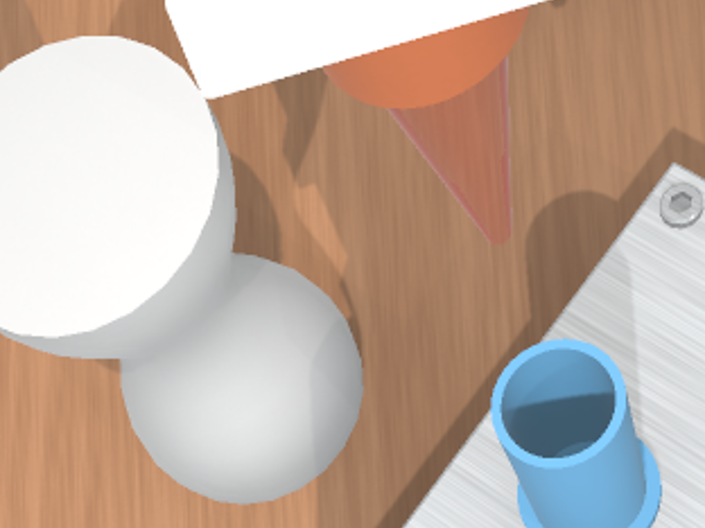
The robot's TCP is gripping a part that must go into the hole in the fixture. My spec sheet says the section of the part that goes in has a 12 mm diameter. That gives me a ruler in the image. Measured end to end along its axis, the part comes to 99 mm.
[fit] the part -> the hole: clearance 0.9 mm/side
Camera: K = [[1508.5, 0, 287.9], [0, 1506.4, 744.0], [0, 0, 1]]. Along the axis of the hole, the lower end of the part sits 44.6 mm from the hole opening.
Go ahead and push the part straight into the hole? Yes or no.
Yes. It's lined up and straight, so push it straight in.
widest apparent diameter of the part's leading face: 27 px
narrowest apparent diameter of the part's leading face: 23 px
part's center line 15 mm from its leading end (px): (470, 149)
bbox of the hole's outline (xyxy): [500, 348, 615, 458]
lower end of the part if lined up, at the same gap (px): (498, 233)
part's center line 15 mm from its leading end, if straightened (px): (469, 149)
